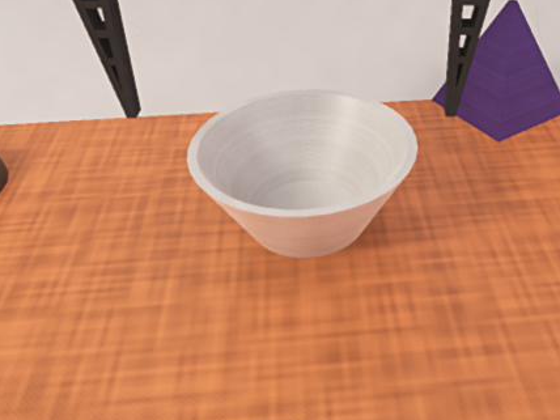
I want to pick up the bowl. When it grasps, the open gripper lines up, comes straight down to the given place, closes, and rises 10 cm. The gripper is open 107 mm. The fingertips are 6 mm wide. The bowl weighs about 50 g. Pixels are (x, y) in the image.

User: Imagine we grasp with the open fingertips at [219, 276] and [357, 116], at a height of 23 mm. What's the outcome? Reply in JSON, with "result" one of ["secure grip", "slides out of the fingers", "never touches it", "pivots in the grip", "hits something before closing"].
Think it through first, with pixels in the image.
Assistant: Way in: clear.
The fingers overlap it by 13 mm from their tips.
Width at the pads: 83 mm
Once gripped, the pads press on it head-on.
Weight: about 50 g
Center of mass: [305, 185], 5 mm horizontally from the middle of where it's gripped
The pads can hold that.
Answer: {"result": "secure grip"}
